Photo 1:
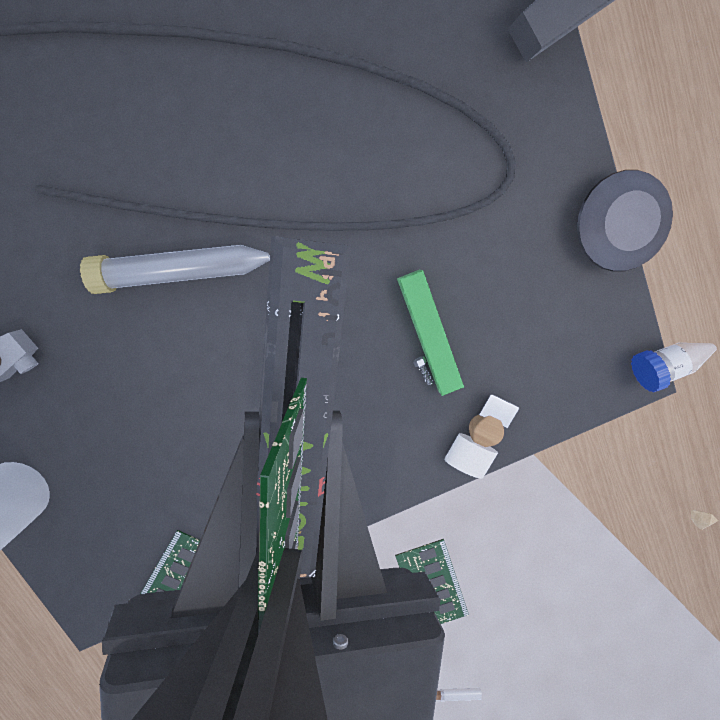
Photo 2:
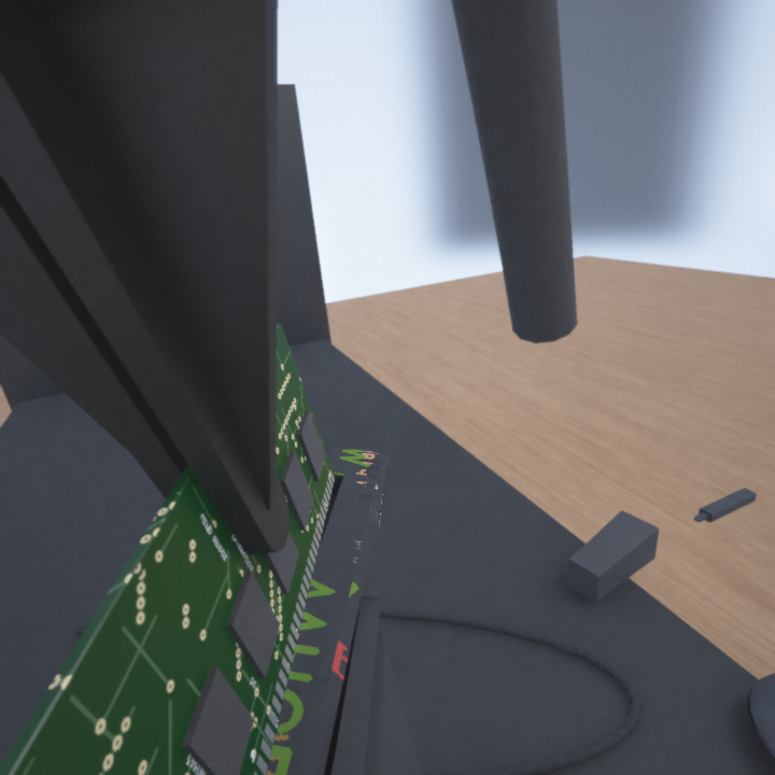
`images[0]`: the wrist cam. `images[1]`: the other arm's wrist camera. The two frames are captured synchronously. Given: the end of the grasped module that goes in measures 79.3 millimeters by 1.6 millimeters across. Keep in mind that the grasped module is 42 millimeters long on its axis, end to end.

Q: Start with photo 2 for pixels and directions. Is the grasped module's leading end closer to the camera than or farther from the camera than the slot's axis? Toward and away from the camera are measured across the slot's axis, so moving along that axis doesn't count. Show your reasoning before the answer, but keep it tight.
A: Photo 2: leading end at (297, 626), slot at (299, 578)
Photo 1: leading end at (297, 499), slot at (286, 438)
Let g be the gap along the axis, d the offset away from photo 2's camera, and s the offset to the right in photo 2
s ≈ -0.5 mm
In photo 2 it looks -8.2 mm out along the axis: 0.7 g + 0.71 d = -8.2
In photo 1 it looks 18.0 mm out along the axis: 0.43 g - 0.9 d = 18.0
Solving: g = 5.8 mm, d = -17.2 mm
Answer: closer
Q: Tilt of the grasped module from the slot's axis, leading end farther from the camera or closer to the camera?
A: farther
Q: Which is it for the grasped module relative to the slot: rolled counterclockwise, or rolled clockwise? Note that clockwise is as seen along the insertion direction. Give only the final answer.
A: counterclockwise
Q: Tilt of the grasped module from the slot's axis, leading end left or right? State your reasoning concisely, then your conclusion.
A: Leading end at (297, 626)
10 mm back along its center line: (279, 591)
If it were straight, that would be at (297, 585)
The difference has a component of 18.0 px left
At about 5.92 px/mm, that's 18.0 / 5.92 = 3.0 mm
Its rear end leans asin(3.0 / 10) = 17° that way, so its leading end points right
Answer: right
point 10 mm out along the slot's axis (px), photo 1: (289, 454)
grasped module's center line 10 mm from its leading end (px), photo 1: (291, 523)
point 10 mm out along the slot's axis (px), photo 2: (300, 542)
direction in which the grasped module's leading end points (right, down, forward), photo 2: [0.21, 0.84, 0.50]
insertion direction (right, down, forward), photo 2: [-0.08, 0.91, 0.41]
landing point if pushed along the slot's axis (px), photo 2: (296, 648)
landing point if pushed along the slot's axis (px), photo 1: (295, 488)
